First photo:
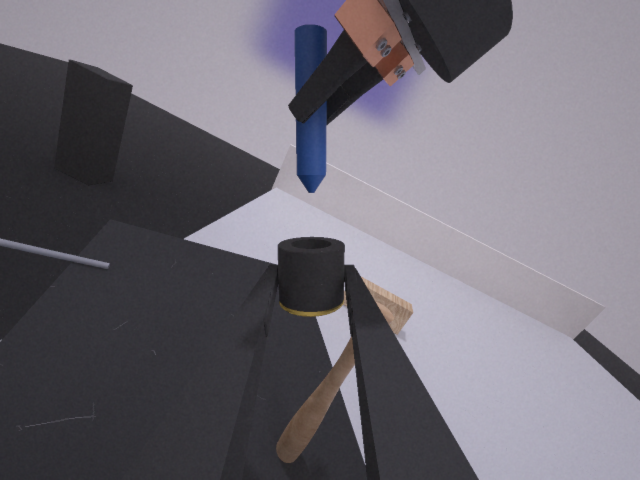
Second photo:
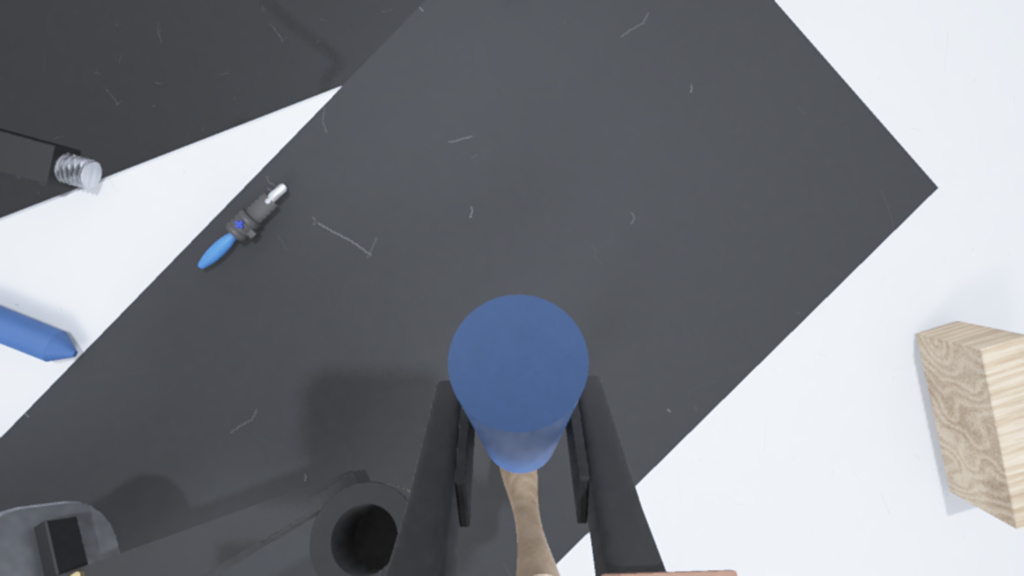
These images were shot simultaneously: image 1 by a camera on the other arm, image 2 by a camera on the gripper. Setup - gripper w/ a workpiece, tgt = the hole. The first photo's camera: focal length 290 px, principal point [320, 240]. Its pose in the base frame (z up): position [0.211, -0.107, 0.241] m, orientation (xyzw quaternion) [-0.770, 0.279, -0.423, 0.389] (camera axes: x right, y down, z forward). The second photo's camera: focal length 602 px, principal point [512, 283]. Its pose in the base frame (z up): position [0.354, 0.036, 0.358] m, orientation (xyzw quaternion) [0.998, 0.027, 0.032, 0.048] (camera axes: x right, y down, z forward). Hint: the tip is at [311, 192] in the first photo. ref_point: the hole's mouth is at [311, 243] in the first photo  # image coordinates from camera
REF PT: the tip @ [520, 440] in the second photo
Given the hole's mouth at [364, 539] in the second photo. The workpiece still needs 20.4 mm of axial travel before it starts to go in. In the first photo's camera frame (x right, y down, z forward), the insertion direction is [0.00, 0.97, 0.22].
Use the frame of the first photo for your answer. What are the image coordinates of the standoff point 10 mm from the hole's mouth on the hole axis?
[311, 222]
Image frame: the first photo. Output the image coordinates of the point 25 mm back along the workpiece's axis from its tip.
[311, 151]
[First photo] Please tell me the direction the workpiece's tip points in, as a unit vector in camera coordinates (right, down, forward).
[0.00, 0.97, 0.22]
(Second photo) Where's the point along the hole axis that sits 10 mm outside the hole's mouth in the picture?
[355, 540]
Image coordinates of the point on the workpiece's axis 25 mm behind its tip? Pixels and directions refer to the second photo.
[520, 427]
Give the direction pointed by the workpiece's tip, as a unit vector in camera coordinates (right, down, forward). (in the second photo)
[0.02, 0.36, 0.93]
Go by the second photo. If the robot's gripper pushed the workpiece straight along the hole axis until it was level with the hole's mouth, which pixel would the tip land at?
[520, 448]
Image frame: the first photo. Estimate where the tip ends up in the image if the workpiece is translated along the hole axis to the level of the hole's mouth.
[311, 224]
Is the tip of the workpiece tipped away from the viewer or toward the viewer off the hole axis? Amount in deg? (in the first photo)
0 degrees
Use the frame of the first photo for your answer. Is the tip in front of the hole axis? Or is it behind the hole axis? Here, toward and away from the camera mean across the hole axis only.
behind
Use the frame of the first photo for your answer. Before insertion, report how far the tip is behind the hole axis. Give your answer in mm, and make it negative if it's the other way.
51.2
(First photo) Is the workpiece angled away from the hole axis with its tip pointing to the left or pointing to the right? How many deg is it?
0 degrees
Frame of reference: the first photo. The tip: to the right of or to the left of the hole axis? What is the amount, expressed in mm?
right, 0.3 mm
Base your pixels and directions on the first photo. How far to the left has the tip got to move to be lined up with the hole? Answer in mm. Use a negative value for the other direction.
0.3
